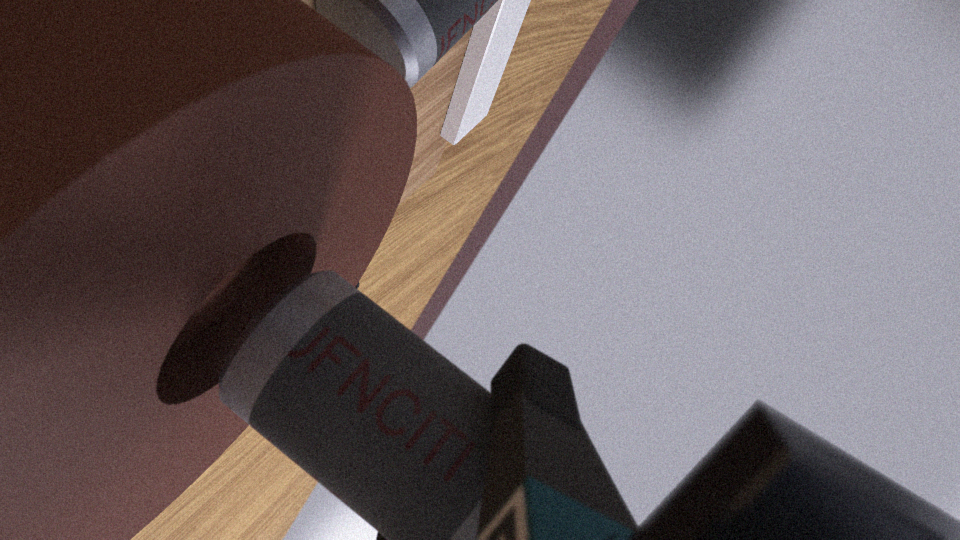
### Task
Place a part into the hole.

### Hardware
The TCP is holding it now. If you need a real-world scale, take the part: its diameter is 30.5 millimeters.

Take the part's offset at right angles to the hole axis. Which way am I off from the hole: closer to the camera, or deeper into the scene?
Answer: Deeper into the scene.

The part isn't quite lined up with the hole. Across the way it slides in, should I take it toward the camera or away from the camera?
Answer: toward

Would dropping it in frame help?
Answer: Yes

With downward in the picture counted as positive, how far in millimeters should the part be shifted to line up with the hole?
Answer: +1.7 mm
